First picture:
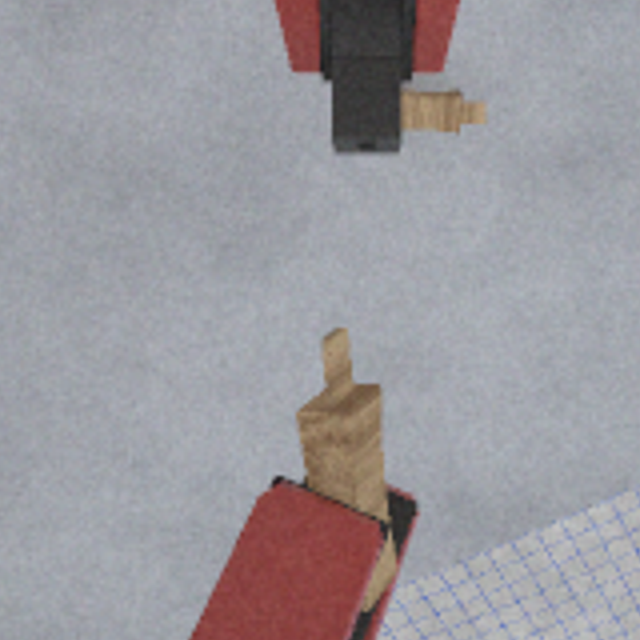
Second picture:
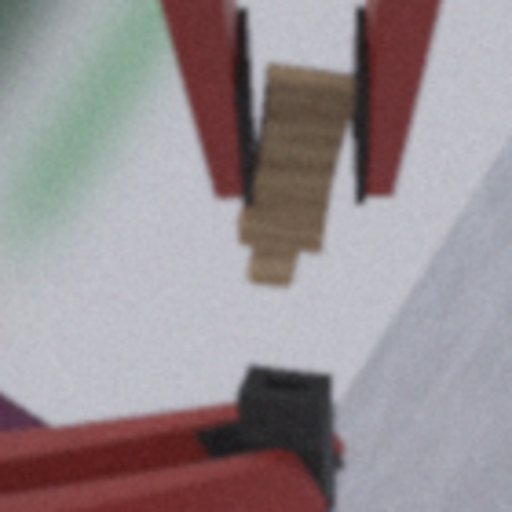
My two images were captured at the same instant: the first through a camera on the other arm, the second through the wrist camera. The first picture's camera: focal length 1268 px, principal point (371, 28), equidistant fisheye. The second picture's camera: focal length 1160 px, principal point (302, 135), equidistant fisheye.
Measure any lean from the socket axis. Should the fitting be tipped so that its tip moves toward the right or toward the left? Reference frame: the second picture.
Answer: Its tip should move toward the right.

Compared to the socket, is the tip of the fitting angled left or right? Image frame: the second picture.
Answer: Left.

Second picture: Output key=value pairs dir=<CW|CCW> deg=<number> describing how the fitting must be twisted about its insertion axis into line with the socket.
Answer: dir=CW deg=18.7

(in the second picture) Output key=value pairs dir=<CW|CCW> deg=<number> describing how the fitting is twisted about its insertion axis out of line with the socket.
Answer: dir=CCW deg=18.7

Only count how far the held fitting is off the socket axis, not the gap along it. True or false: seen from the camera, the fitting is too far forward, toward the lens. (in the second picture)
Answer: True

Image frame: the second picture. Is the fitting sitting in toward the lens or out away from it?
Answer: in

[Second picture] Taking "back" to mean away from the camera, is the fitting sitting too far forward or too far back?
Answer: too far forward

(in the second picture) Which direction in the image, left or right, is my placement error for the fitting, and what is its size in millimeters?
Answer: Left, 1.0 mm

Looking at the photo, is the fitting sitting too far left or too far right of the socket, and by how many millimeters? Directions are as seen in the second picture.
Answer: Too far left, 1.0 mm
